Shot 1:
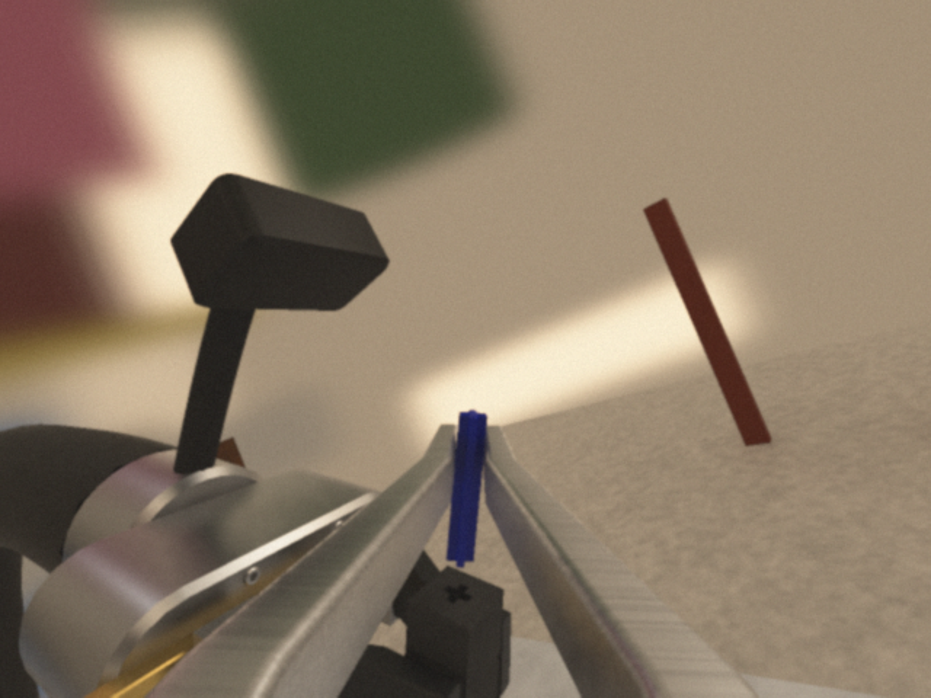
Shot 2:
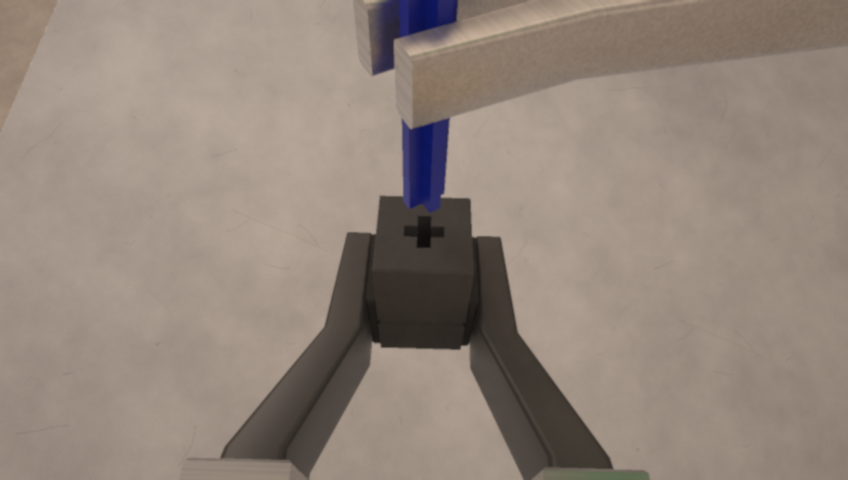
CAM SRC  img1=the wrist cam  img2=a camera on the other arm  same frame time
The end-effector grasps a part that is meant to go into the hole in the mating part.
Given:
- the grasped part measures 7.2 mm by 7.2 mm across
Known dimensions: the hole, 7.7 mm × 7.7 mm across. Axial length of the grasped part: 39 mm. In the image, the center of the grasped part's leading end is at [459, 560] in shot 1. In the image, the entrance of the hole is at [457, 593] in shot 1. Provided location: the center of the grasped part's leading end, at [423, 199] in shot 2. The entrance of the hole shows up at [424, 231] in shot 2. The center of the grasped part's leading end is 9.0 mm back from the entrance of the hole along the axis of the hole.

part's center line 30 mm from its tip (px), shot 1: [470, 449]
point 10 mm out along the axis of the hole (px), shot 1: [459, 557]
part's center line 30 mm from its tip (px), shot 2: [428, 39]
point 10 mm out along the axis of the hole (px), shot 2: [425, 196]
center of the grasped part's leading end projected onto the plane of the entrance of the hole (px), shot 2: [423, 231]
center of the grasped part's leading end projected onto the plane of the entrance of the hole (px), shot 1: [457, 593]
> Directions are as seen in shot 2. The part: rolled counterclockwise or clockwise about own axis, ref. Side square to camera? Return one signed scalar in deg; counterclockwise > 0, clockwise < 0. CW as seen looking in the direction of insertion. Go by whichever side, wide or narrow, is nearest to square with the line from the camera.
33
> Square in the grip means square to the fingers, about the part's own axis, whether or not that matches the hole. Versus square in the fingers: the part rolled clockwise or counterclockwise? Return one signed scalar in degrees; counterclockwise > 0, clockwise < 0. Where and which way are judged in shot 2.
3
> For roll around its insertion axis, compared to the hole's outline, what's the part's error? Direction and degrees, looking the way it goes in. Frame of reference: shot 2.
Counterclockwise 33°
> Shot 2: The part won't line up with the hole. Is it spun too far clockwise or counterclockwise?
It's spun 33° too far counterclockwise.
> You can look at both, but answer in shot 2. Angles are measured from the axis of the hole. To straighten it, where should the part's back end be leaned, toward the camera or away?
It should be leaned toward the camera.
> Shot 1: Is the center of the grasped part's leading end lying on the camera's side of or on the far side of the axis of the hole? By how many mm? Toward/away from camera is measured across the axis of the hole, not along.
far side, 0.2 mm
